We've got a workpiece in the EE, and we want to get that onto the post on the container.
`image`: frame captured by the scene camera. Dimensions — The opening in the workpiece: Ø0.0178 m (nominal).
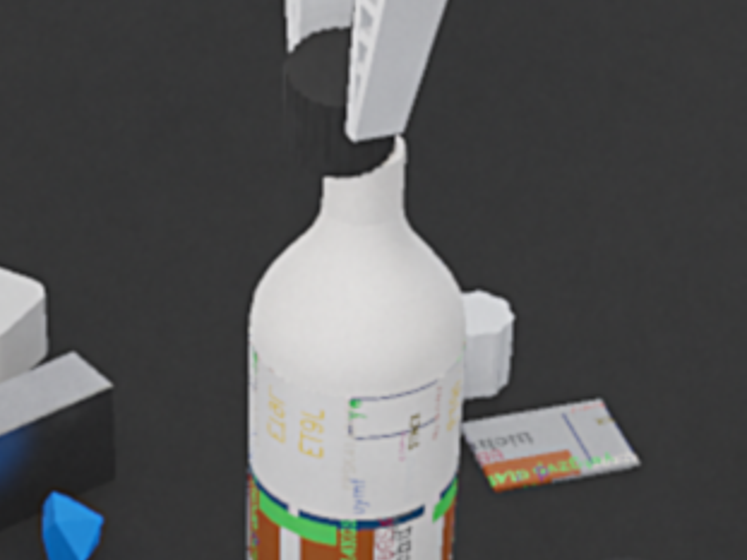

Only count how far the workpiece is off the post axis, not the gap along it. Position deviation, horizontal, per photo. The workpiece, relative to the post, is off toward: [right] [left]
Left
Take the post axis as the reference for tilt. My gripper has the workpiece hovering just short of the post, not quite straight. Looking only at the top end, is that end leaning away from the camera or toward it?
Toward the camera.
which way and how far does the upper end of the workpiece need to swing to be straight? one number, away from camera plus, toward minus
+14°
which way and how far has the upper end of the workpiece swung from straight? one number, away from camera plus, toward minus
-14°
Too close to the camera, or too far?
Too close.
